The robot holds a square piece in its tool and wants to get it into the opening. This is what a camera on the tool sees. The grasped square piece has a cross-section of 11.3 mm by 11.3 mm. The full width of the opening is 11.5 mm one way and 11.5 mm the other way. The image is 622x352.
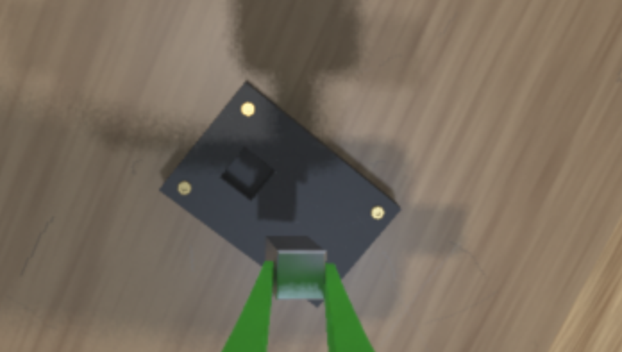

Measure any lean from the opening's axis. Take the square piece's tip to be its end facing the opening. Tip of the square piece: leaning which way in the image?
Left

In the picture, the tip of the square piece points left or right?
left

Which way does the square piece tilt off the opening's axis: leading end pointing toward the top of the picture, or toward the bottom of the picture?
Down

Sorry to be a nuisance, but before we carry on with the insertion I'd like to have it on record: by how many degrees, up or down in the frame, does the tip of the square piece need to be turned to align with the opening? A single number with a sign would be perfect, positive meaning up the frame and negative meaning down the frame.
+9°

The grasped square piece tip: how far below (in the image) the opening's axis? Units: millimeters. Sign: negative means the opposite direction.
18

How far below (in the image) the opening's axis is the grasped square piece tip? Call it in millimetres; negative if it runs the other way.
18
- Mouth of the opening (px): (247, 174)
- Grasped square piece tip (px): (285, 256)
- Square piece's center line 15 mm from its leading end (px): (293, 265)
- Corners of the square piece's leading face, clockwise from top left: (265, 235), (307, 235), (305, 276), (264, 277)
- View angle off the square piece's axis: 12°
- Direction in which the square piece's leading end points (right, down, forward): [-0.21, -0.06, 0.98]
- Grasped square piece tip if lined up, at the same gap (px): (244, 193)
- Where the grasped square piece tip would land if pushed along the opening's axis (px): (283, 229)
